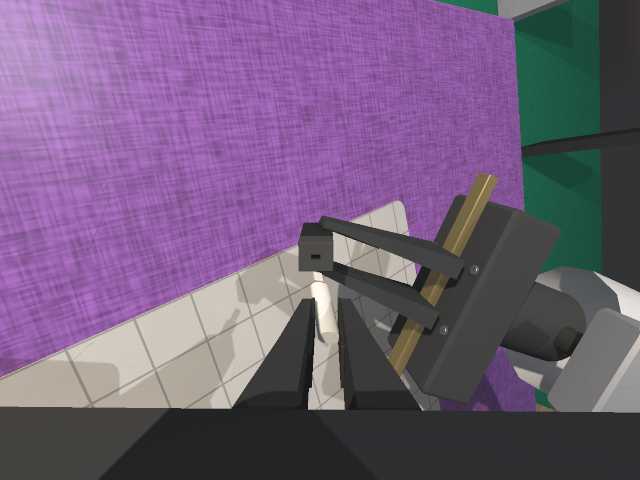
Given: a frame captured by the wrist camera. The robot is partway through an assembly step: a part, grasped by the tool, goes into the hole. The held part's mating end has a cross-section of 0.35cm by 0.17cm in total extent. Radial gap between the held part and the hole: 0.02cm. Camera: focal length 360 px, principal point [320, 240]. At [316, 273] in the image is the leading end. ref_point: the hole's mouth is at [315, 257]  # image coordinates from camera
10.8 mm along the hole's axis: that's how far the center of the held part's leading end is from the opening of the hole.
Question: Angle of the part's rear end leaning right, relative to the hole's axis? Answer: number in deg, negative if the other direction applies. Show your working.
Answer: Leading end at [316, 273]
30 mm back along its center line: [326, 322]
If it were straight, that would be at [314, 306]
The difference has a component of 13.5 px right
At about 3.06 px/mm, that's 13.5 / 3.06 = 4.4 mm
Its rear end leans asin(4.4 / 30) = 8° that way, so its leading end points left
So: 8
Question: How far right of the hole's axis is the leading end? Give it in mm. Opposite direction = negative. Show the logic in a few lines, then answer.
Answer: Leading end at [316, 273], hole at [315, 257]
Gap along the axis ≈ 10.8 mm
Pushed straight in, it lands at [317, 265]
Its miss has a component of 2.3 px right
Scale that way ≈ 2.32 px/mm
Offset = 2.3 / 2.32 = 1.0 mm
So: 1.0
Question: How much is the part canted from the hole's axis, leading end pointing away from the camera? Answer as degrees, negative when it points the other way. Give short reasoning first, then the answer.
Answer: If it were straight, the part would be seen about 21° from end-on
It's seen about 33° from end-on
Its rear end leans 33 - 21 = 12° farther from the camera, so its leading end points closer to the camera
So: -12
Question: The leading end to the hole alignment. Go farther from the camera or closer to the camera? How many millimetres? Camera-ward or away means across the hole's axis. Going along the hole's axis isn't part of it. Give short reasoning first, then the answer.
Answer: Leading end at [316, 273], hole at [315, 257]
Gap along the axis ≈ 10.8 mm
Pushed straight in, it lands at [317, 265]
Its miss has a component of 7.6 px farther from the camera
Scale that way ≈ 2.2 px/mm
Offset = 7.6 / 2.2 = 3.5 mm
So: Closer, 3.5 mm
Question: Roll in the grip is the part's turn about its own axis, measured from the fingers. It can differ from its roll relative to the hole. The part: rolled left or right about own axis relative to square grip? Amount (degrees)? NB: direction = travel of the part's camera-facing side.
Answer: Hard to tell from this view: probably between 8° right and 39° right. A closer look or another angle would help.
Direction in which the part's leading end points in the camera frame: [-0.11, -0.46, 0.88]
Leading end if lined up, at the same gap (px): [315, 265]
